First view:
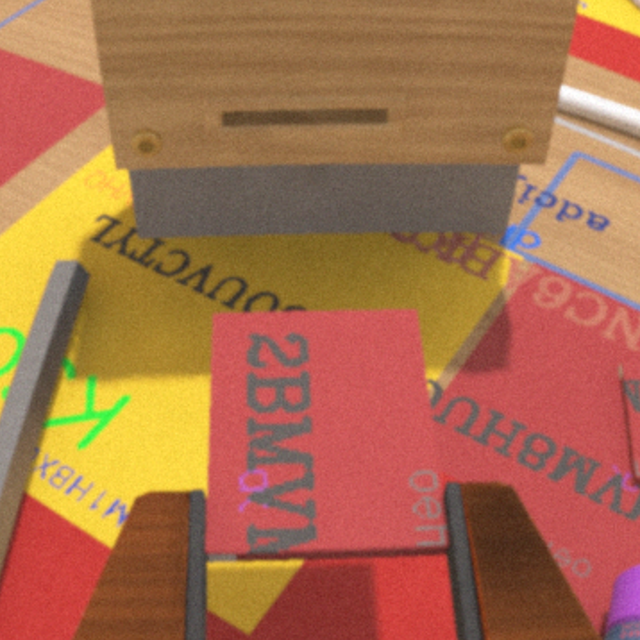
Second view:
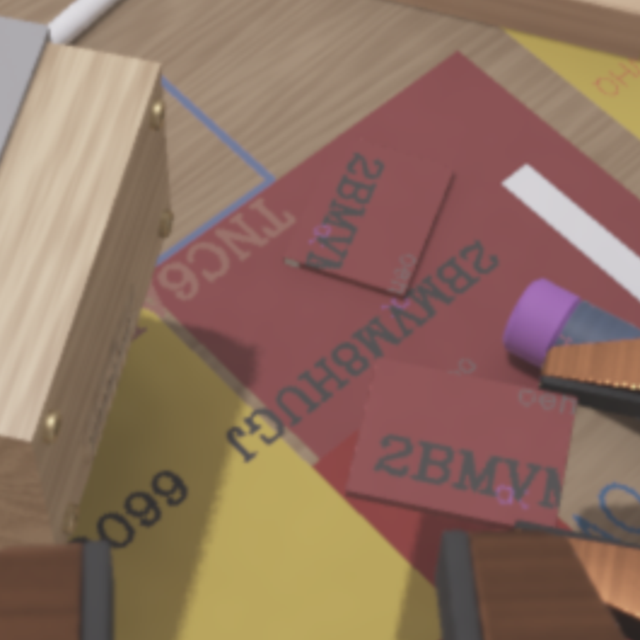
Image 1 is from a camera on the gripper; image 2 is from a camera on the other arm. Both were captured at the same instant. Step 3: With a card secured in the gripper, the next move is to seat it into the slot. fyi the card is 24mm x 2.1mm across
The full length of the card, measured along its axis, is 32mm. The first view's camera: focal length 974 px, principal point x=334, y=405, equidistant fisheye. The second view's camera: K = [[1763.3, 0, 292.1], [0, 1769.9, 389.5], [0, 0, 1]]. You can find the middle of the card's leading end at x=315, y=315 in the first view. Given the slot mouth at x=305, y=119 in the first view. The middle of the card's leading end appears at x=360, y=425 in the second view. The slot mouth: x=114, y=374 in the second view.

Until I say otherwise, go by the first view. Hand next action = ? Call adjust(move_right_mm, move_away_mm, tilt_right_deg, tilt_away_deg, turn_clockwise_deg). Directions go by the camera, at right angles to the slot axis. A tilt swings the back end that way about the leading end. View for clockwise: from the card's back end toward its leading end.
adjust(0.0, 0.1, 0, 0, 0)
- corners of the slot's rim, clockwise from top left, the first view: x=220, y=113, x=389, y=111, x=388, y=126, x=221, y=128
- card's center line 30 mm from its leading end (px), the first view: x=326, y=538
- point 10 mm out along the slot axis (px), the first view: x=307, y=161
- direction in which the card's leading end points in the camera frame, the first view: [-0.05, -0.79, 0.60]
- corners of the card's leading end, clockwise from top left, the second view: x=376, y=357, x=375, y=364, x=344, y=496, x=345, y=490
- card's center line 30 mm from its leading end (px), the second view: x=552, y=465
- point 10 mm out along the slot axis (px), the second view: x=175, y=387
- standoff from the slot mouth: 39 mm
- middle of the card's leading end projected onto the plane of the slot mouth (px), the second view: x=114, y=374
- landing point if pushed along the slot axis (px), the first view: x=305, y=118
